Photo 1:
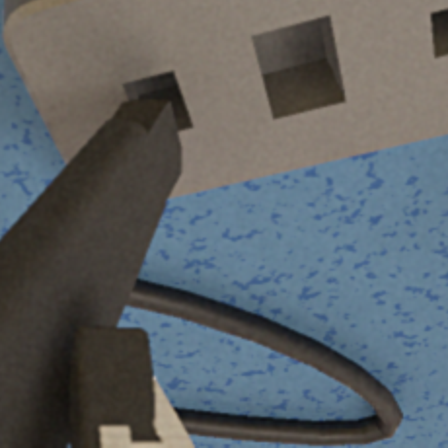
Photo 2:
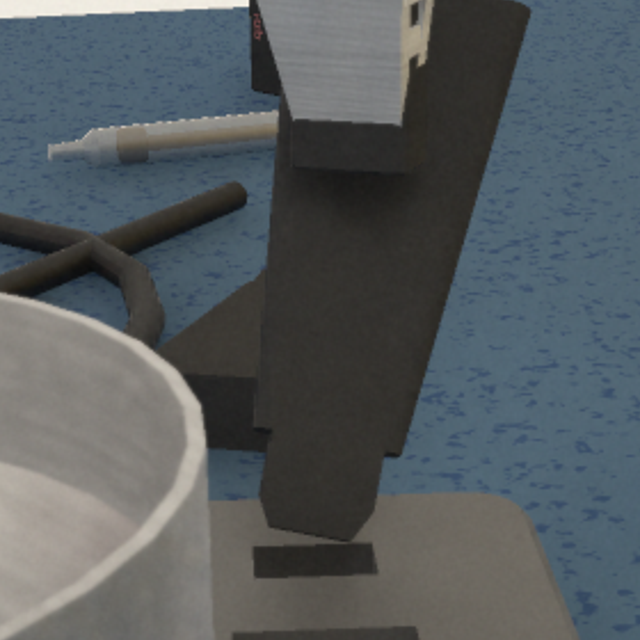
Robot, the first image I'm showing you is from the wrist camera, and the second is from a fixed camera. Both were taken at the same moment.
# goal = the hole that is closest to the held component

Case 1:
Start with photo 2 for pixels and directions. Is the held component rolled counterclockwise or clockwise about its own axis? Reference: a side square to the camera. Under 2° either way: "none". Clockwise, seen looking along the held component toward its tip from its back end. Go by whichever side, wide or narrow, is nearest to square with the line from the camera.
Counterclockwise
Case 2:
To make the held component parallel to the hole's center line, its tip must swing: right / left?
Right
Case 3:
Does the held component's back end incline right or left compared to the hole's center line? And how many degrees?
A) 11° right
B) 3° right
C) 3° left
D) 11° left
A
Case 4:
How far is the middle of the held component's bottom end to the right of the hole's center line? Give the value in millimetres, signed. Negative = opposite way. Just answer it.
-0.5
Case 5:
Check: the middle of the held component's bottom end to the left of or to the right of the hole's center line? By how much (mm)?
Left, 0.5 mm
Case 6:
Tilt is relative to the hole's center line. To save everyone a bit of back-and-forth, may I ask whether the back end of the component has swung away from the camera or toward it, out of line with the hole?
Away
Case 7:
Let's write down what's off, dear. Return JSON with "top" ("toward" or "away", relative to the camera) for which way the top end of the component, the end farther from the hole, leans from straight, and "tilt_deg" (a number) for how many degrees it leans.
{"top": "away", "tilt_deg": 28}
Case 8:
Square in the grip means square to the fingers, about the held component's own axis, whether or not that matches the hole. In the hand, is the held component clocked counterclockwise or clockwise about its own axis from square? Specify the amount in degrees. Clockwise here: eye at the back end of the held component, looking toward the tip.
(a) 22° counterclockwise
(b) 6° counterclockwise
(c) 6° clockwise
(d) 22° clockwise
a
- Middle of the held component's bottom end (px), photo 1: x=161, y=123
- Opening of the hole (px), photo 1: x=158, y=106
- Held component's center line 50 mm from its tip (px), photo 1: x=12, y=368
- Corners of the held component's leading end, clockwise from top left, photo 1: x=139, y=98, x=170, y=100, x=182, y=147, x=152, y=144
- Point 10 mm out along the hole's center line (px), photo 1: x=167, y=151
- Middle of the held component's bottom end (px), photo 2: x=309, y=534
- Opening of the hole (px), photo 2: x=314, y=560
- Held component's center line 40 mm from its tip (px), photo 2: x=369, y=209
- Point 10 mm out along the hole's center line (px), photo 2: x=313, y=483
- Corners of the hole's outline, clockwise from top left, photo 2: x=252, y=546, x=372, y=542, x=378, y=574, x=254, y=578
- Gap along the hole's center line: 3.4 mm
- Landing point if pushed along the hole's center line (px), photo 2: x=309, y=559
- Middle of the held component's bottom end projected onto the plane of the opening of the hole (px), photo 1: x=158, y=108
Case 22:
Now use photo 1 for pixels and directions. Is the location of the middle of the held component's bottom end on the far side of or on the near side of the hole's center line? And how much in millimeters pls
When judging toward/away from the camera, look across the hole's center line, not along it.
Far side, 0.5 mm
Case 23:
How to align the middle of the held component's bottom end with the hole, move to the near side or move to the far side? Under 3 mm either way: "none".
none
